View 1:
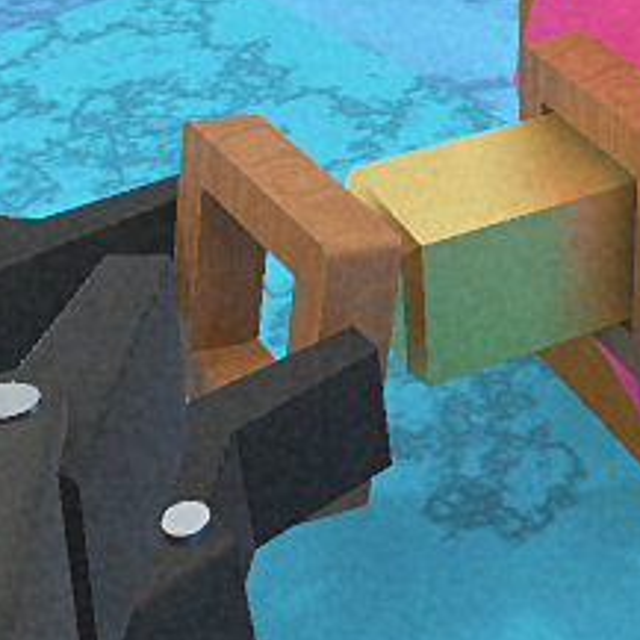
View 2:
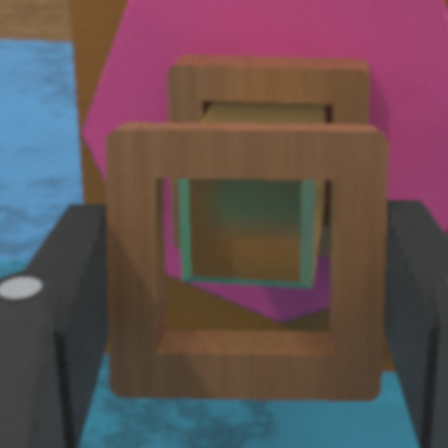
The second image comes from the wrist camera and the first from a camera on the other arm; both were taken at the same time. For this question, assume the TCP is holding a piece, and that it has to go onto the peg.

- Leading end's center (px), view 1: (310, 304)
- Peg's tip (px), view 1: (374, 280)
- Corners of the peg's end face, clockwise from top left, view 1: (343, 191), (400, 255), (407, 371), (351, 302)
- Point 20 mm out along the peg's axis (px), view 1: (229, 325)
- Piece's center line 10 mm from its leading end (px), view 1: (238, 318)
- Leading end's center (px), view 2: (247, 250)
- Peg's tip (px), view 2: (244, 228)
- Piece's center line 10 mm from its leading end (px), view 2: (245, 267)
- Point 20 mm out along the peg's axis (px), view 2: (225, 285)
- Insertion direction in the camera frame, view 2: [0.12, -0.32, 0.94]
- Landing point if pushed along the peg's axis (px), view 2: (255, 225)
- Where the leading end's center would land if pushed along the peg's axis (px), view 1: (380, 282)

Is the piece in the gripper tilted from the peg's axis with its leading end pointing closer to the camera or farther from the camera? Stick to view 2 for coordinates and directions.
Farther

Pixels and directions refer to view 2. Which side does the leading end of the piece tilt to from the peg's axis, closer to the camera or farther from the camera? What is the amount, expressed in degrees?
Farther, 12.3°

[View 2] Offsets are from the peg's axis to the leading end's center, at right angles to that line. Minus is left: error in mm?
1.4 mm

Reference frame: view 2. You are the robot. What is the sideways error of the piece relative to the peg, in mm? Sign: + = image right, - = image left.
+1.4 mm

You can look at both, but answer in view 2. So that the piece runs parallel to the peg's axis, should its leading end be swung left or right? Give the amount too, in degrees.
Right, 2.4°

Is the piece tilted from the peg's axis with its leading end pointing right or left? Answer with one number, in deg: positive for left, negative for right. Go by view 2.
2.4

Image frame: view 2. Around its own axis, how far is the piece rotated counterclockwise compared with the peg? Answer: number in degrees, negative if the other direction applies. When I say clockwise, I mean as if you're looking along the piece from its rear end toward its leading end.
0.2

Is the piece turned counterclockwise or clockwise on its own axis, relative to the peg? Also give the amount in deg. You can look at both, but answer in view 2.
Counterclockwise, 0.2°
